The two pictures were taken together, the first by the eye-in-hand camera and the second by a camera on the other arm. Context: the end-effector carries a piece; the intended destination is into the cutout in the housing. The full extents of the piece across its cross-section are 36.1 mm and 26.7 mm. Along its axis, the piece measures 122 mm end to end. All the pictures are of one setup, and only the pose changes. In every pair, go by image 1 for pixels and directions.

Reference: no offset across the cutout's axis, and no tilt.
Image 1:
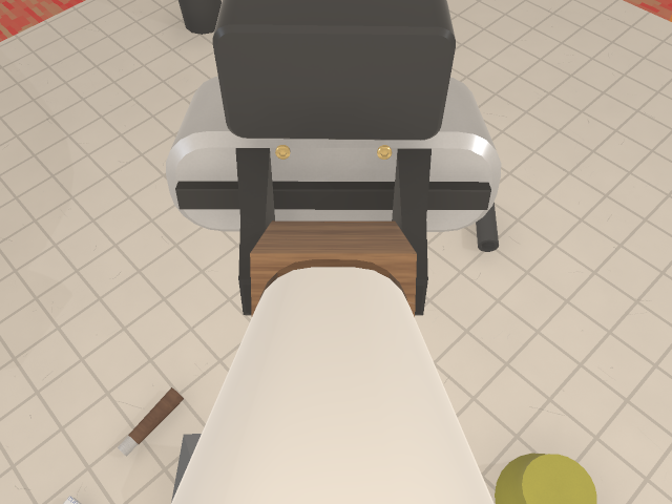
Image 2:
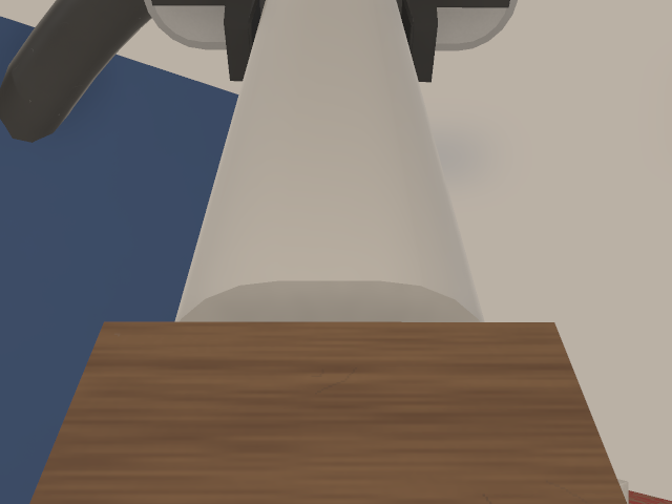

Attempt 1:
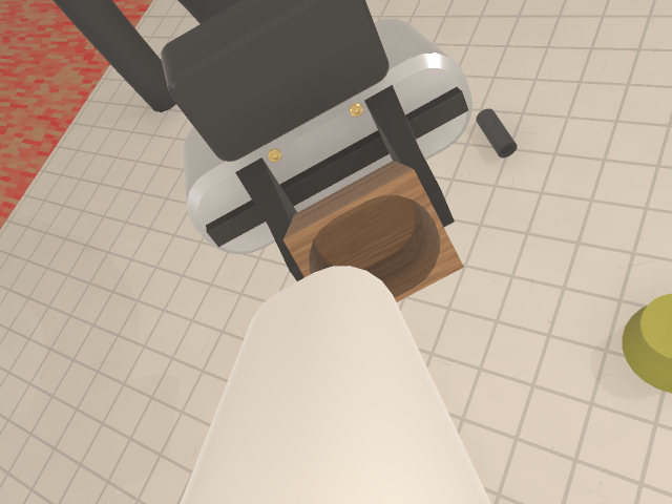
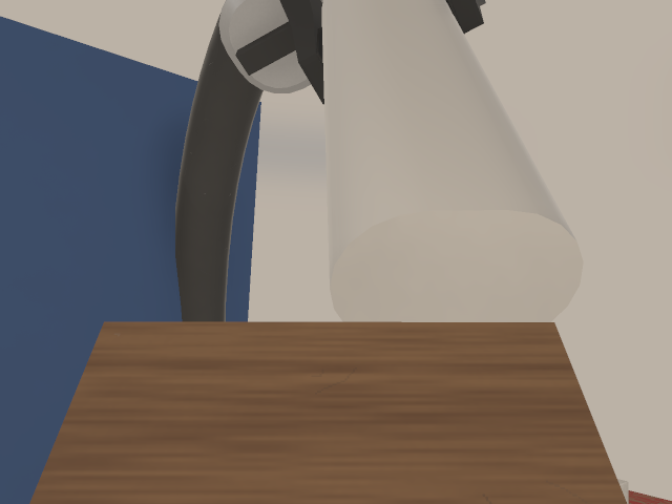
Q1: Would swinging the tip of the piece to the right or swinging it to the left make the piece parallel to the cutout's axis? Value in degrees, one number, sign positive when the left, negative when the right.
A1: -1.0
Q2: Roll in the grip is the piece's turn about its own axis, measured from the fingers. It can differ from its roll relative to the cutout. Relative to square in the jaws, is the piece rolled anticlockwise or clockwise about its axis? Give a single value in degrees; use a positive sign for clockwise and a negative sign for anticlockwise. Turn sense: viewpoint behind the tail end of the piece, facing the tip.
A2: -28.9
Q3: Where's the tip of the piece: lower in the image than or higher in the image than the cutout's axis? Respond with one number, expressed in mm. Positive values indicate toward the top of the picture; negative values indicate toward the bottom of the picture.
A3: -13.0
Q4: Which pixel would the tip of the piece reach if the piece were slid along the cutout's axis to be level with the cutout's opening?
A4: (324, 300)
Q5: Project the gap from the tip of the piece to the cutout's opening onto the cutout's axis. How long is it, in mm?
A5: 26.6 mm

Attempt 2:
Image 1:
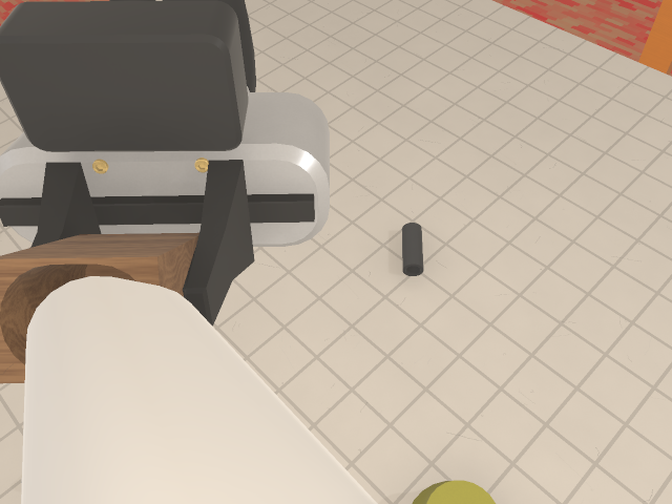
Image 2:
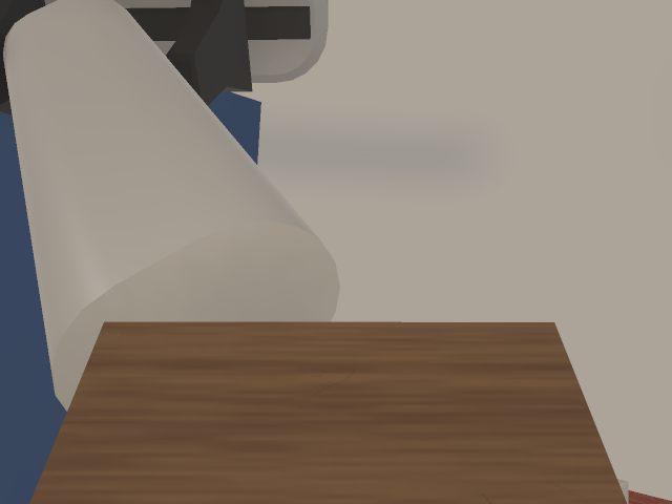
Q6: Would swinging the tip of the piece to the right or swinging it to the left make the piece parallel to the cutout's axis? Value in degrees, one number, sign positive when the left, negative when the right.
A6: -26.3
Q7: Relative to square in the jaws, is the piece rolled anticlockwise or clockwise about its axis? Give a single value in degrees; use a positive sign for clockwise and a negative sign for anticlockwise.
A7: 17.5
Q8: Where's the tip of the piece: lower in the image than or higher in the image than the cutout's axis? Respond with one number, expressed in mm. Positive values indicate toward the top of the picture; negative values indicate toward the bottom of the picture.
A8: -1.0
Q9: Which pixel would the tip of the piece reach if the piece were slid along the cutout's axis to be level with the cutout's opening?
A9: (140, 325)
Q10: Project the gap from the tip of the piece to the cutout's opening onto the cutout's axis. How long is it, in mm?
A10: 13.2 mm

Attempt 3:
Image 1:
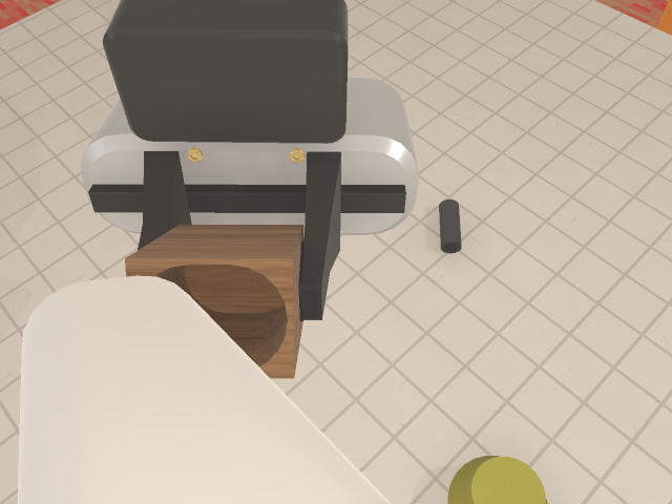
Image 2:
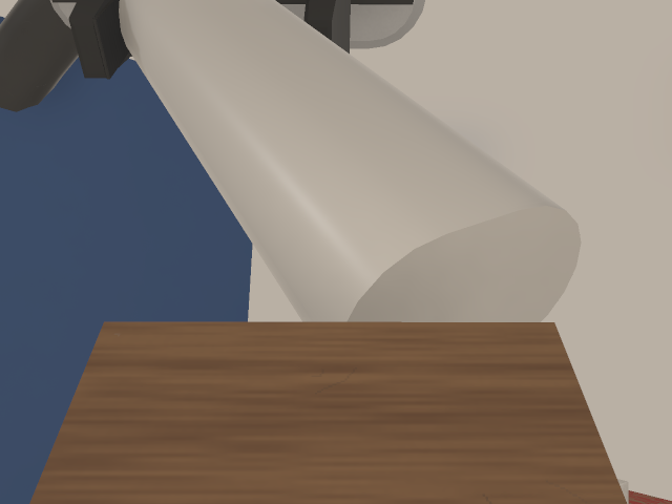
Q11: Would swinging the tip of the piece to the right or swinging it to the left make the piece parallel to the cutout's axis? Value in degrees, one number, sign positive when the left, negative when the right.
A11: -26.6
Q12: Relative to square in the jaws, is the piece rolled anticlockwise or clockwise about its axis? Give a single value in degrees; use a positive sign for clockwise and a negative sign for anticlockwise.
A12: 0.0
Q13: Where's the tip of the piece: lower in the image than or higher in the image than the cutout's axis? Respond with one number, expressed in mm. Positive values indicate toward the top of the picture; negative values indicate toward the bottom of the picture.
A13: 1.0
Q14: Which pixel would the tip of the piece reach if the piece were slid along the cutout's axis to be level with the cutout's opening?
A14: (140, 316)
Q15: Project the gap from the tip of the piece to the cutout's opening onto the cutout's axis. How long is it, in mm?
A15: 16.0 mm

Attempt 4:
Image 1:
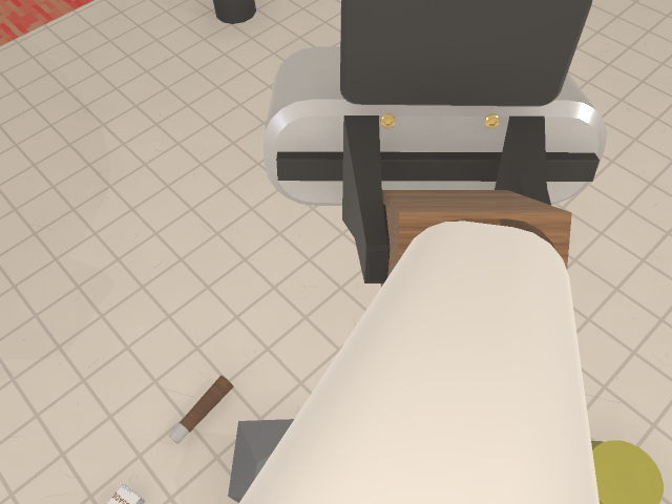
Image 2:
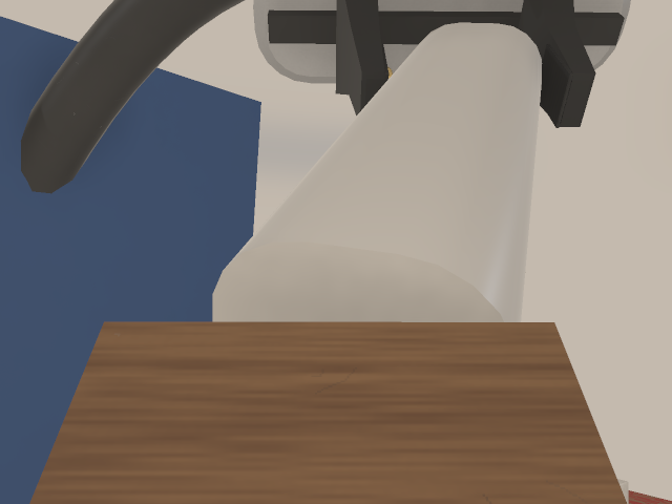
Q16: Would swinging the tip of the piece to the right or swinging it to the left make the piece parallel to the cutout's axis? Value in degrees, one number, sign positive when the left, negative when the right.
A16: 18.0
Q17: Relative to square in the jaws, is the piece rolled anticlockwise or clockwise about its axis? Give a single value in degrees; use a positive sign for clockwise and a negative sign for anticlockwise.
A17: 2.4
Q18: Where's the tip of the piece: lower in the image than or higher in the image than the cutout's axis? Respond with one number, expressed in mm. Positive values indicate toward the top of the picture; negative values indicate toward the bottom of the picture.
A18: 0.9
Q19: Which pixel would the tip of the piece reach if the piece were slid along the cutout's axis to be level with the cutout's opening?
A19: (471, 272)
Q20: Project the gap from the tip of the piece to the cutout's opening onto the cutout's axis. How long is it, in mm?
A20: 9.6 mm

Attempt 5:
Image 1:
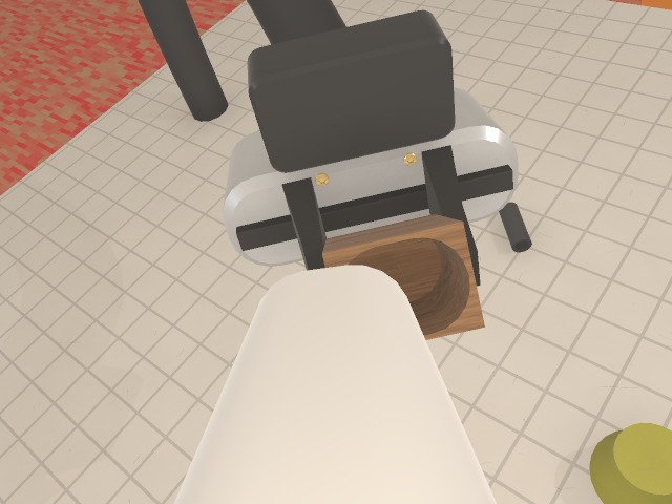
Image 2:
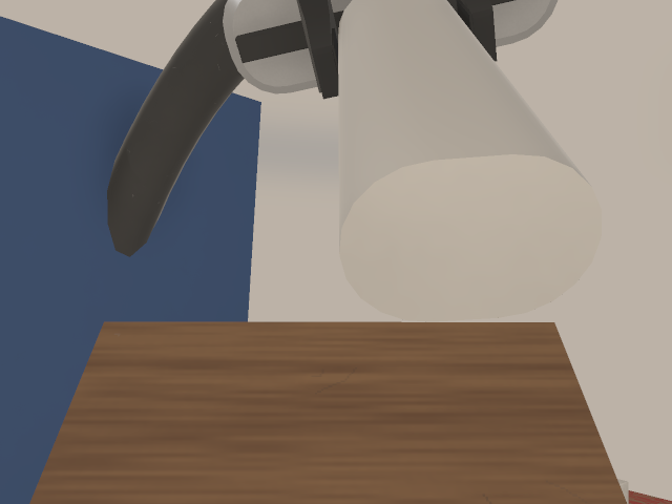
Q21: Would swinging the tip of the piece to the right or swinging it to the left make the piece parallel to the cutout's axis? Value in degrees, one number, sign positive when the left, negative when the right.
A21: -0.8
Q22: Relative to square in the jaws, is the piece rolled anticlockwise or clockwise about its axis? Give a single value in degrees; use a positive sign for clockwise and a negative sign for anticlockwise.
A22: -7.9
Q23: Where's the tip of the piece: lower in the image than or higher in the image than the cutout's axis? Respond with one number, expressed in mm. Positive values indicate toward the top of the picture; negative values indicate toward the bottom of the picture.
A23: -3.1
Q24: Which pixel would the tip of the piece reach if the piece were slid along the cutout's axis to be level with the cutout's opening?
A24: (334, 301)
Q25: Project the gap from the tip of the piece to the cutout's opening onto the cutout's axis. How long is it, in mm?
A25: 28.1 mm
